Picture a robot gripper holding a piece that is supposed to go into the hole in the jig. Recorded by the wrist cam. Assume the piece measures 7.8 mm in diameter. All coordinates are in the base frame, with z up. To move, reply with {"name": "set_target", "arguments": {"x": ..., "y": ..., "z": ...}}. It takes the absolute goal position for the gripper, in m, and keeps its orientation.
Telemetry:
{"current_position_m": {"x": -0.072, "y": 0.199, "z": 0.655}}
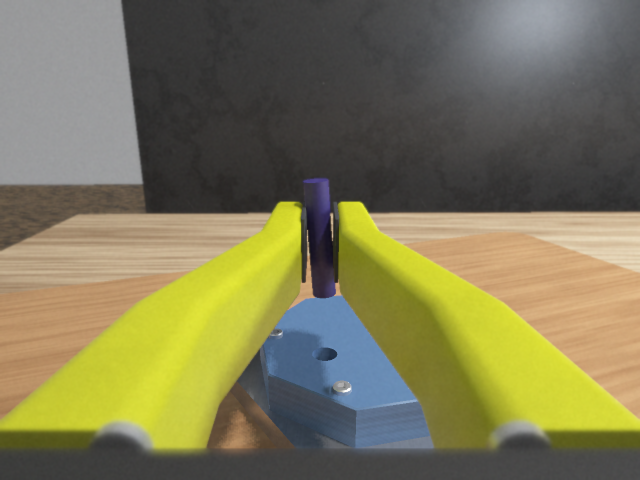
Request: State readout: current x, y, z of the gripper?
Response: {"x": -0.072, "y": 0.199, "z": 0.655}

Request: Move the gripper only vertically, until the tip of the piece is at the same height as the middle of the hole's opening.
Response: {"name": "set_target", "arguments": {"x": -0.072, "y": 0.199, "z": 0.632}}

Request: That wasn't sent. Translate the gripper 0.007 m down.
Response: {"name": "set_target", "arguments": {"x": -0.072, "y": 0.199, "z": 0.648}}
